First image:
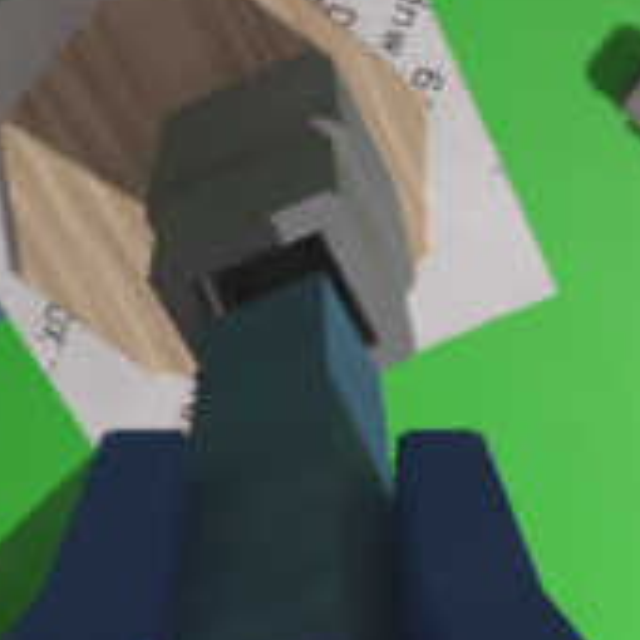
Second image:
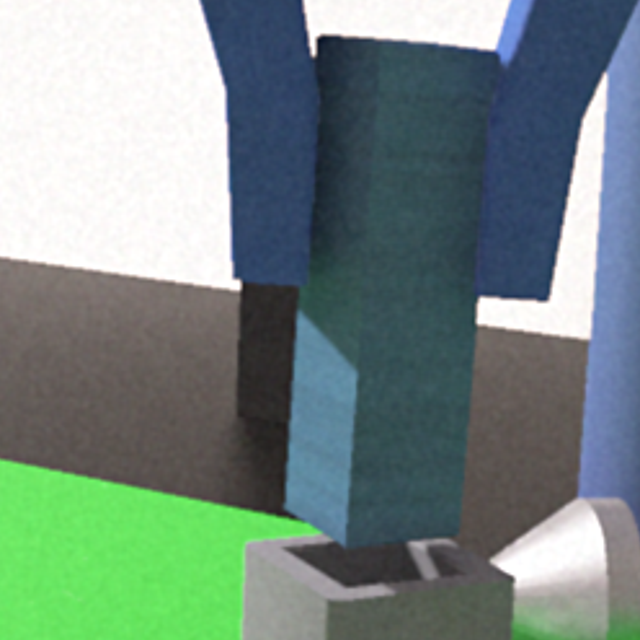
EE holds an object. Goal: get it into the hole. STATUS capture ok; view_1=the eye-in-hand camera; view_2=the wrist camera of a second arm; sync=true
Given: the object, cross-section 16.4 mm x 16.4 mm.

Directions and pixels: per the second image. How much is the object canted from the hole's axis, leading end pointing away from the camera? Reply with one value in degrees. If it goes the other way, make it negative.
1

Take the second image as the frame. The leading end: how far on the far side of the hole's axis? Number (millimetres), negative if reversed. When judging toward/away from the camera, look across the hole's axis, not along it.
2.2

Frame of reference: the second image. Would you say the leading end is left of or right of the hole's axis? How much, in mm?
left, 1.1 mm

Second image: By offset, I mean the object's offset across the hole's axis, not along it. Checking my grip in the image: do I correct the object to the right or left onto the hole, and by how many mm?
Right, 1.1 mm

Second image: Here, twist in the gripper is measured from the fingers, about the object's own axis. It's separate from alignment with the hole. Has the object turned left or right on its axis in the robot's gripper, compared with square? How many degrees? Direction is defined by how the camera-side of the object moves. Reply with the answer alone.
right, 26 deg

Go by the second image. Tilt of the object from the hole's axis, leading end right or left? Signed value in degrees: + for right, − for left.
-1

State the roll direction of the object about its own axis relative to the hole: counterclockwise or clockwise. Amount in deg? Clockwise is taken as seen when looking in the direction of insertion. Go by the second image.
counterclockwise, 1 deg
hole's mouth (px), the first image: x=284, y=314
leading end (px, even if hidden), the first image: x=292, y=346
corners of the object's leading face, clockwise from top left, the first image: x=209, y=322, x=320, y=273, x=374, y=370, x=265, y=416
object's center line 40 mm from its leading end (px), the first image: x=292, y=562
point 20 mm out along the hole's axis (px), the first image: x=286, y=406
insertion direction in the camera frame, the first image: [-0.02, -0.40, 0.92]
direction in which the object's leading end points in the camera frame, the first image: [0.00, -0.38, 0.93]
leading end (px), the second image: x=371, y=525
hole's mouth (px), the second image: x=378, y=559
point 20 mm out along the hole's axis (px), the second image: x=386, y=405
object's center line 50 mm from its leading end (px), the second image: x=400, y=130
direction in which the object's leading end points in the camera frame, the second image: [-0.09, 0.97, 0.22]
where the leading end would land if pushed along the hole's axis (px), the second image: x=369, y=554
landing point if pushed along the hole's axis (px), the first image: x=291, y=330
